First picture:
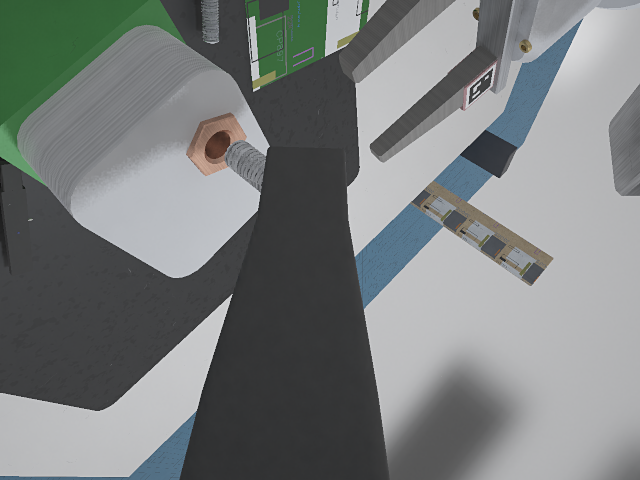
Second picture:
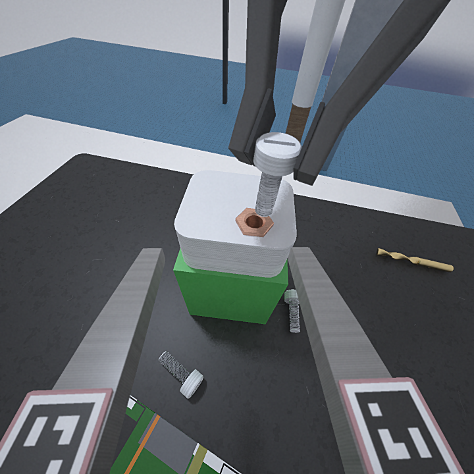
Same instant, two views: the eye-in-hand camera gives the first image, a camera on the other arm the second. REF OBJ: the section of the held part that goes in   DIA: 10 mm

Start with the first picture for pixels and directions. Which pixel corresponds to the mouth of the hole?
(220, 147)
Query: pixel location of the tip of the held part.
(236, 153)
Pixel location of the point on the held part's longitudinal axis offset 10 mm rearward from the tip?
(256, 169)
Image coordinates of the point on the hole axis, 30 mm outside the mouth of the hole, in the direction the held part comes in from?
(280, 195)
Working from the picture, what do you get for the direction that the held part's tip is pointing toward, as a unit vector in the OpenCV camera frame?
[-0.71, -0.57, 0.41]
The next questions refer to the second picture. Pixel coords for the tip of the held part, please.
(263, 210)
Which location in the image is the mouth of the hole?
(254, 220)
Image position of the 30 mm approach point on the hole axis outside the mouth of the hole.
(262, 178)
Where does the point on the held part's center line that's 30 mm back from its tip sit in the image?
(274, 163)
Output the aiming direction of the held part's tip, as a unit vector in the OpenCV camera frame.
[-0.07, 0.60, 0.80]
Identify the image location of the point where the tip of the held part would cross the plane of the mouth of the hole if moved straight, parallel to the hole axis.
(261, 222)
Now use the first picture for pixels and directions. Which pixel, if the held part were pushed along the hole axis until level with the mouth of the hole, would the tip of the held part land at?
(217, 138)
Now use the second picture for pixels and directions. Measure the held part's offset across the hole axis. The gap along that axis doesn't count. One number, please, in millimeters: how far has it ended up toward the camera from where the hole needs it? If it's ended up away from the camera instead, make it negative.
+0.6 mm
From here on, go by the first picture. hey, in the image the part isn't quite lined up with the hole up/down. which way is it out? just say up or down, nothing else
up
